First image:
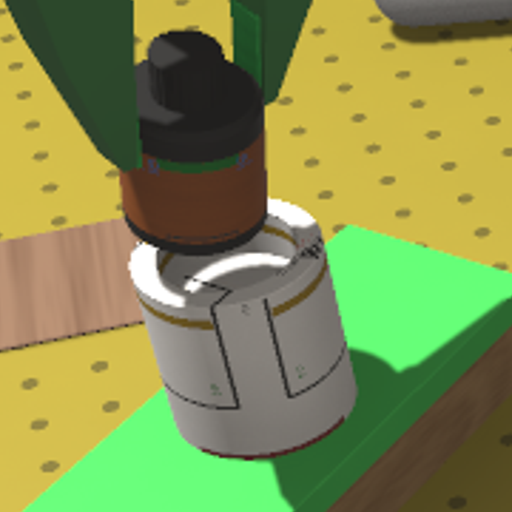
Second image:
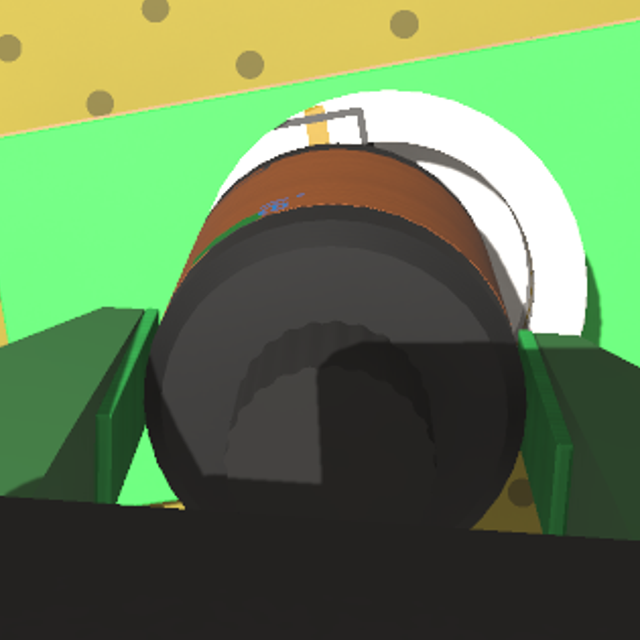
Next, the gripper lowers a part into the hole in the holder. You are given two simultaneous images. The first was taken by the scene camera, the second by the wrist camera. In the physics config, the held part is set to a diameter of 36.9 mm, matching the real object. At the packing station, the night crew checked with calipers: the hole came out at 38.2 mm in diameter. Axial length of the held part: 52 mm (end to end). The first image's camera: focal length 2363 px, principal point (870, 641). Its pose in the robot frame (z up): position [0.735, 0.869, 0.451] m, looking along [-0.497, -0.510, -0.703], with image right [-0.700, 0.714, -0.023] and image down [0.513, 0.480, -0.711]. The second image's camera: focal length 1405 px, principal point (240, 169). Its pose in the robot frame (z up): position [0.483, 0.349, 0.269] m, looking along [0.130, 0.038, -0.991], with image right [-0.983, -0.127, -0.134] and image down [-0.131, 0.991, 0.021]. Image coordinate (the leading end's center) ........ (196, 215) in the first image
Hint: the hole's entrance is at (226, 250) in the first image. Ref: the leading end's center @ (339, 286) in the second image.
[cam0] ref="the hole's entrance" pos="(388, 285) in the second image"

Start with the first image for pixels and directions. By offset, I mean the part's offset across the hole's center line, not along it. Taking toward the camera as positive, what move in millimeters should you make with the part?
-2.1 mm

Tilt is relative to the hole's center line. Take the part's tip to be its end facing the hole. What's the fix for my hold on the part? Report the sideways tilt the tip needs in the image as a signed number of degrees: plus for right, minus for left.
9°

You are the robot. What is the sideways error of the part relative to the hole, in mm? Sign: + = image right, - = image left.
-5.3 mm

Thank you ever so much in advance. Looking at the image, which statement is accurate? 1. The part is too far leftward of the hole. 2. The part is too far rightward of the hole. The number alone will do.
1

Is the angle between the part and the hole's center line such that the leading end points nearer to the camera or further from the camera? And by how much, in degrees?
Further, 8°

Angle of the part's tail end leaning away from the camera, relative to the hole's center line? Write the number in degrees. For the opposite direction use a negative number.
-8
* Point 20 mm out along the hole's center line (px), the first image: (210, 187)
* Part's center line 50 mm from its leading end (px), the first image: (185, 59)
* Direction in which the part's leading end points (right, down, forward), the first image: [-0.16, 0.64, 0.75]
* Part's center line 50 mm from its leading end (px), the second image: (330, 455)
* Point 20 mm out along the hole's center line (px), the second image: (383, 302)
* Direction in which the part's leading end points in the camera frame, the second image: [0.08, -0.22, 0.97]
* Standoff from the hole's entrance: 13.9 mm
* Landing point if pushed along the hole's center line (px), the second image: (345, 275)
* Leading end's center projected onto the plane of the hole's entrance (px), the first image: (207, 258)
